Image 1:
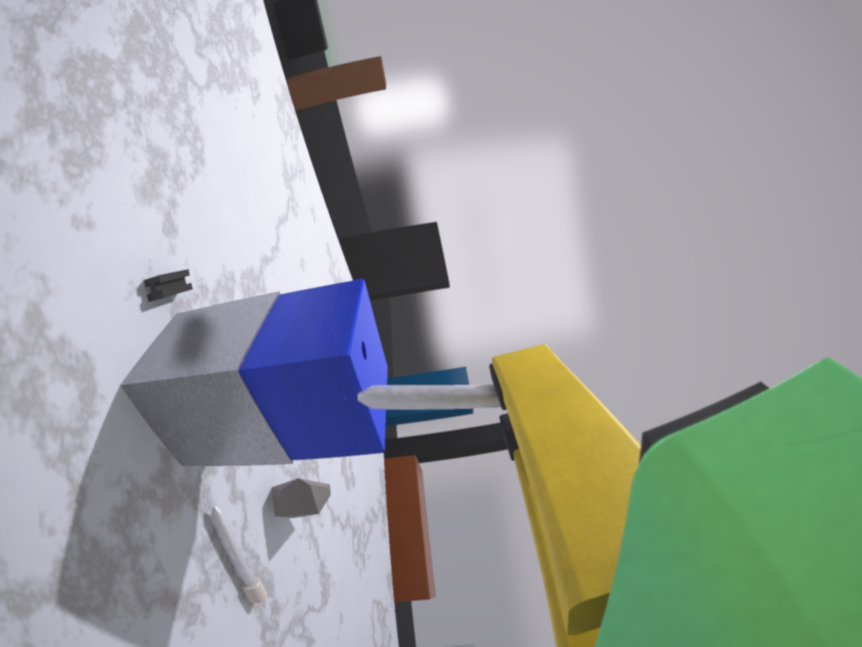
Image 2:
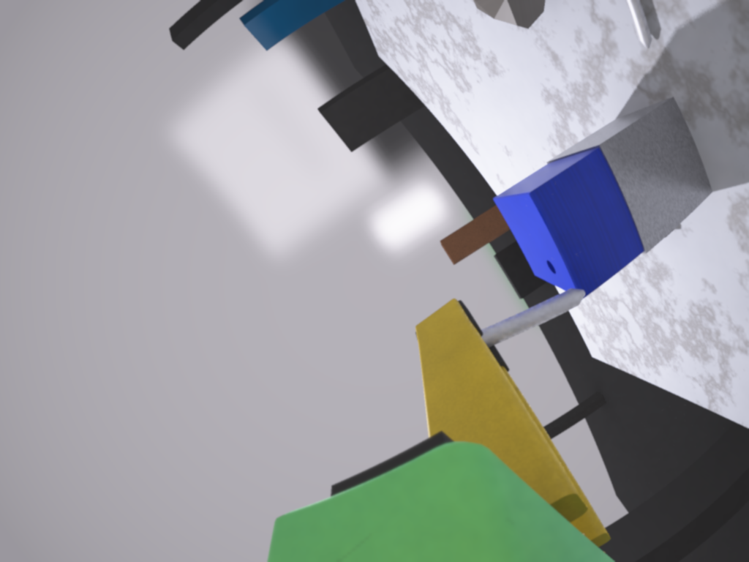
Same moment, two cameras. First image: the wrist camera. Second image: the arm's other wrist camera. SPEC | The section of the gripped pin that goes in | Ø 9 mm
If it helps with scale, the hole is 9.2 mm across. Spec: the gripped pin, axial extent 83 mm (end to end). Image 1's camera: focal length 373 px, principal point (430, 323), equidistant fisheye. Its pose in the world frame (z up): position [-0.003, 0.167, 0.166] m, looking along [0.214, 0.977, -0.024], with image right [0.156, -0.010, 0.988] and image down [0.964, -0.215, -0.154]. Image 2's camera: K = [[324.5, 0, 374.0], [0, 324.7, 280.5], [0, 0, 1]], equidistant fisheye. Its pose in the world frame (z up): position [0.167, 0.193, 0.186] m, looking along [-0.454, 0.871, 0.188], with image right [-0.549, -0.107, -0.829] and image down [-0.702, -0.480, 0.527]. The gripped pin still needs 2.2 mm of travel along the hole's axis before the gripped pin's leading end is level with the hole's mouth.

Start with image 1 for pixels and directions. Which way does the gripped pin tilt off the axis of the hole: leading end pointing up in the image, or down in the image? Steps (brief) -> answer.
Leading end at (358, 397)
50 mm back along its center line: (490, 396)
If it were straight, that would be at (490, 377)
The difference has a component of 19.3 px down in the image
At about 2.64 px/mm, that's 19.3 / 2.64 = 7.3 mm
Its tail end leans asin(7.3 / 50) = 8° that way, so its leading end points up in the image
=> up

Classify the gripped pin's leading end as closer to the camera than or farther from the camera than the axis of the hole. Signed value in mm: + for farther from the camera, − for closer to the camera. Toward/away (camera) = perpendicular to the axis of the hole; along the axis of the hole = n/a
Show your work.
Image 1: leading end at (358, 397), hole at (364, 350)
Image 2: leading end at (583, 292), hole at (551, 267)
Let g be the gap along the axis, d the offset away from image 1's camera, and s the offset downward in image 1
s ≈ 18.9 mm
In image 1 it looks -4.9 mm out along the axis: 0.98 g + 0.21 d - 0.01 s = -4.9
In image 2 it looks 19.1 mm across the axis (down is positive): -0.87 d - 0.49 s = 19.1
Solving: g = 2.2 mm, d = -32.6 mm
=> -32.6

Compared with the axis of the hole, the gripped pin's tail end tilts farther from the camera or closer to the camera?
farther

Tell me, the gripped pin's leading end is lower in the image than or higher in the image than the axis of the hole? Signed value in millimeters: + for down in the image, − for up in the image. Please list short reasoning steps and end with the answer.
Leading end at (358, 397), hole at (364, 350)
Gap along the axis ≈ 2.2 mm
Pushed straight in, it lands at (352, 397)
Its miss has a component of 44.8 px down in the image
Scale that way ≈ 2.37 px/mm
Offset = 44.8 / 2.37 = 18.9 mm
=> 18.9
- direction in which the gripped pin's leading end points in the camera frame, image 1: [-1.00, 0.00, -0.05]
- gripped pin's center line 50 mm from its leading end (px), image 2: (492, 335)
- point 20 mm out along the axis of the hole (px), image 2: (523, 285)
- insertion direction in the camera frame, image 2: [0.83, -0.53, -0.19]
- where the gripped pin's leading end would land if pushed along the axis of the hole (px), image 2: (586, 289)
